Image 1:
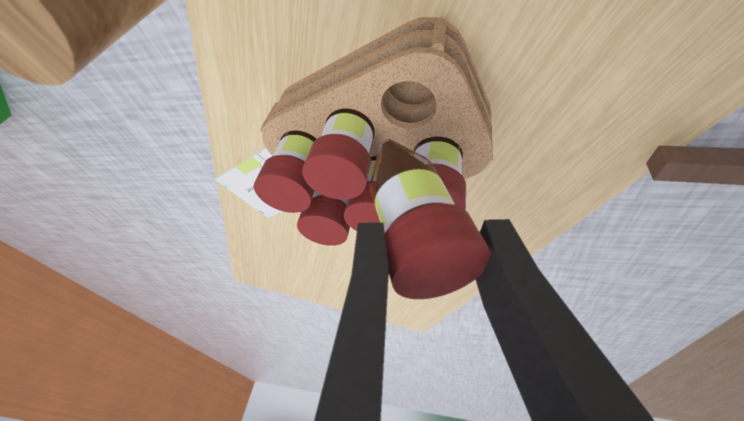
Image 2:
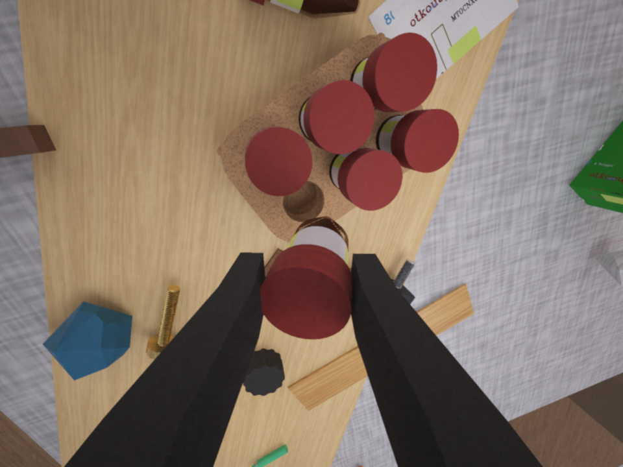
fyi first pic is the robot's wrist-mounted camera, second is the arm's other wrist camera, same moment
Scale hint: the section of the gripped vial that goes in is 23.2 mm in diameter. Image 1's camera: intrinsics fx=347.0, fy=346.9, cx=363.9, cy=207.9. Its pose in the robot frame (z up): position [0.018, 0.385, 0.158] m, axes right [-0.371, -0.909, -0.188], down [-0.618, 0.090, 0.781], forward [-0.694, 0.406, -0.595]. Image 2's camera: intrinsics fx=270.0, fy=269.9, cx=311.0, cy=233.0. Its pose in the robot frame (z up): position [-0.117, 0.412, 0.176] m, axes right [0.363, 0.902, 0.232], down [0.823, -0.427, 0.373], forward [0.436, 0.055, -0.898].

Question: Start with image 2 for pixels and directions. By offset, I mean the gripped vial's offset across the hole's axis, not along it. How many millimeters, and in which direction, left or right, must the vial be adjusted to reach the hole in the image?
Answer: 5.1 mm, left
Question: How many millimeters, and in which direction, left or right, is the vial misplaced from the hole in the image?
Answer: 5.1 mm, right
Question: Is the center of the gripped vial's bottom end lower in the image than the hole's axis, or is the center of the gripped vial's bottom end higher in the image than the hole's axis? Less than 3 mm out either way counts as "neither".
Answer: neither
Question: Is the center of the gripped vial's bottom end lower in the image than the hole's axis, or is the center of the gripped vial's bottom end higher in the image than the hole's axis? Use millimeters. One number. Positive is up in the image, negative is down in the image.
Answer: -2.1
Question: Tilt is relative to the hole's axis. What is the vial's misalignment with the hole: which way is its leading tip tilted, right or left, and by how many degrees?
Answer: Right, 23 degrees
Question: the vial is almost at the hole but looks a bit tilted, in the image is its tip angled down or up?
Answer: its tip is angled up.
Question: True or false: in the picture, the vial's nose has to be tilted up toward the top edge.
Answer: False
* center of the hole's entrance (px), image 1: [408, 106]
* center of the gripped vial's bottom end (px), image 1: [387, 145]
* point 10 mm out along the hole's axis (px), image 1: [405, 120]
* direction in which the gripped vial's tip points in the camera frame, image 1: [-0.21, -0.71, 0.67]
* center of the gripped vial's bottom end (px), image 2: [326, 221]
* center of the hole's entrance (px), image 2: [304, 202]
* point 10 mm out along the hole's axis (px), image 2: [307, 207]
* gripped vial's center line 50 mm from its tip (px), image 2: [308, 288]
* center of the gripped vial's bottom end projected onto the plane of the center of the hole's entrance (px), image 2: [312, 205]
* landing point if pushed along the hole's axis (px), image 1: [397, 100]
